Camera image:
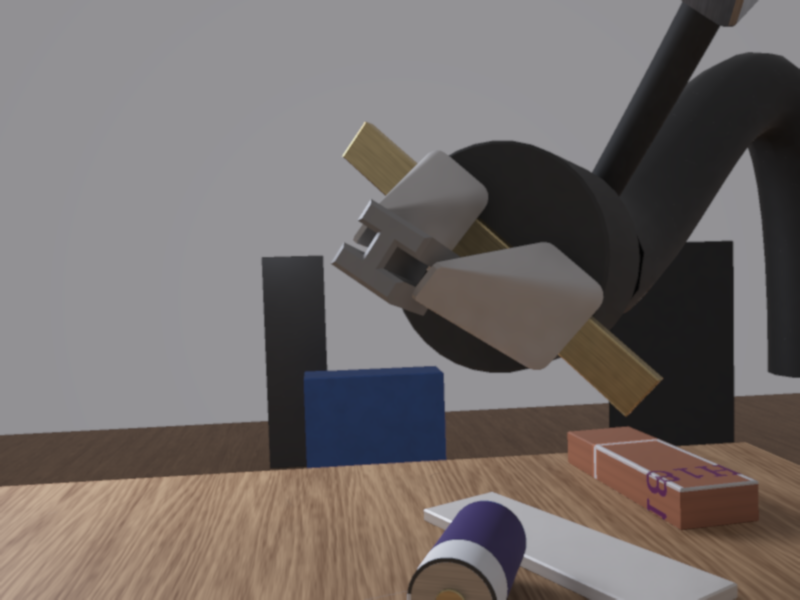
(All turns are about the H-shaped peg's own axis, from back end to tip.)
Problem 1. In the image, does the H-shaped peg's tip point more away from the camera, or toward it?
Toward
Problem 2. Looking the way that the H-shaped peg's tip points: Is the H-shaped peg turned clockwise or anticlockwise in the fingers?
Clockwise
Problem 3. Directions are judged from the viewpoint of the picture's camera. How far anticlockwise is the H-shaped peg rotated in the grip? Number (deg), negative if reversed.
9.6
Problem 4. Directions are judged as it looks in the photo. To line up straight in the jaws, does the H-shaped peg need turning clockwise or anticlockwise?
Clockwise
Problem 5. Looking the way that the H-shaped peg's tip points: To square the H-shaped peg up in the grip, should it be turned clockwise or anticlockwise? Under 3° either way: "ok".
Anticlockwise
